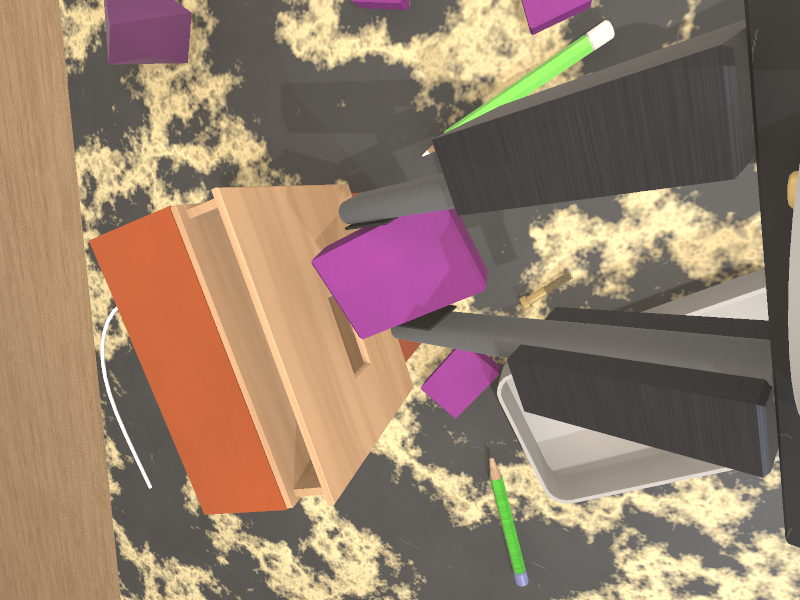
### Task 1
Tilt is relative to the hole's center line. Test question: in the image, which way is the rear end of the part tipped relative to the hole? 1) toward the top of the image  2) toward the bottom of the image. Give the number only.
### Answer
1
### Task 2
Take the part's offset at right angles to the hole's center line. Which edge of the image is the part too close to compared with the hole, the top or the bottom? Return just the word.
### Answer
top
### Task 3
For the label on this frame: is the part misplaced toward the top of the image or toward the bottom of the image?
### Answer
Top
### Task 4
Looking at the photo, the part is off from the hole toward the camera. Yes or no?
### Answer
Yes
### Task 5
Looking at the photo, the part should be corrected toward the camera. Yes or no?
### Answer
No
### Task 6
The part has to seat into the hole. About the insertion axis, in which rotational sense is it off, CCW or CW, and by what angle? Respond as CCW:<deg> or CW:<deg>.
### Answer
CCW:13
